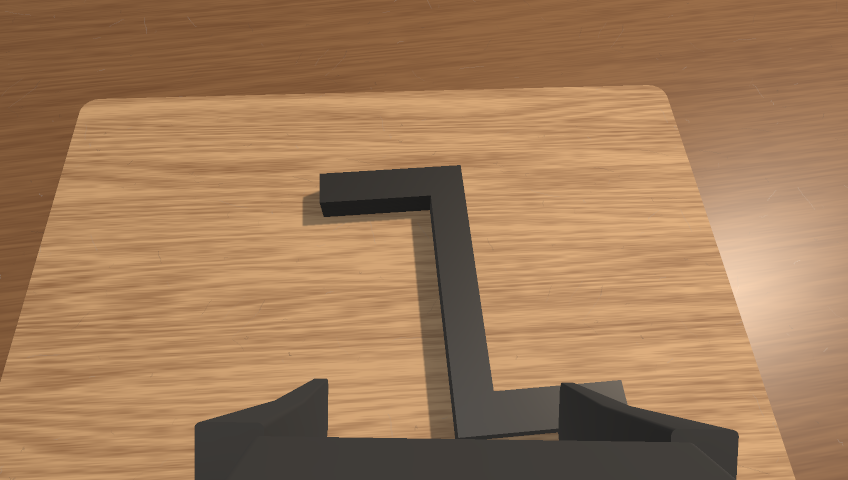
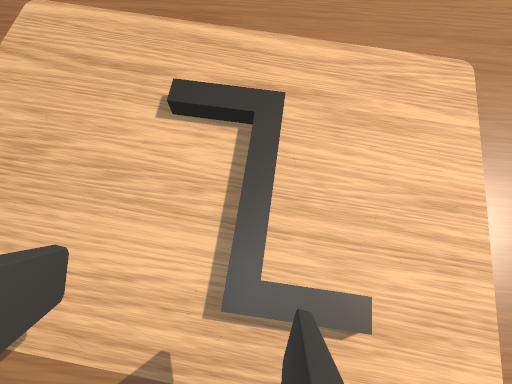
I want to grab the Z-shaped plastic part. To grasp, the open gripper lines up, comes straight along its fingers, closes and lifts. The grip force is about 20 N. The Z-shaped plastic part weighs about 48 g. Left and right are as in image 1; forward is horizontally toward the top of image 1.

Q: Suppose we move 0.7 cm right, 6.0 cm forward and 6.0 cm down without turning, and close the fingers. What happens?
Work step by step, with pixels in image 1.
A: Open fingertips: (371, 292) and (525, 295)
Their height above the table: 0.9 cm
Way in: clear.
The fingers overlap it by 1.1 cm from their tips.
Width at the pads: 1.7 cm
Once gripped, the pads press on it head-on.
Weight: about 48 g
Center of mass: (458, 290)
The pads can hold that.
Answer: It's held firmly, and lifts cleanly.

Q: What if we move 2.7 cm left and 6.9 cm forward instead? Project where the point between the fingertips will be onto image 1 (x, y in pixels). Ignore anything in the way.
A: (364, 208)

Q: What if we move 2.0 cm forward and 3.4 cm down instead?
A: (437, 369)
